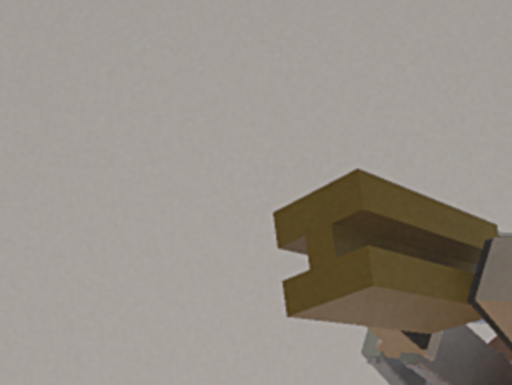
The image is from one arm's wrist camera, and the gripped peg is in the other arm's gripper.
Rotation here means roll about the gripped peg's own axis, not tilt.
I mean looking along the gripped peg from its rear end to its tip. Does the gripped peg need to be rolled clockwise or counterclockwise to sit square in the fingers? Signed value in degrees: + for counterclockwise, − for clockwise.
16
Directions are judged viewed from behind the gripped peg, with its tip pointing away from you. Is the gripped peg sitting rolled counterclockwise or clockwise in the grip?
clockwise
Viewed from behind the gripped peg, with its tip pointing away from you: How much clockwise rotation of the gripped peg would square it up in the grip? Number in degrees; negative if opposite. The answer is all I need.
-16
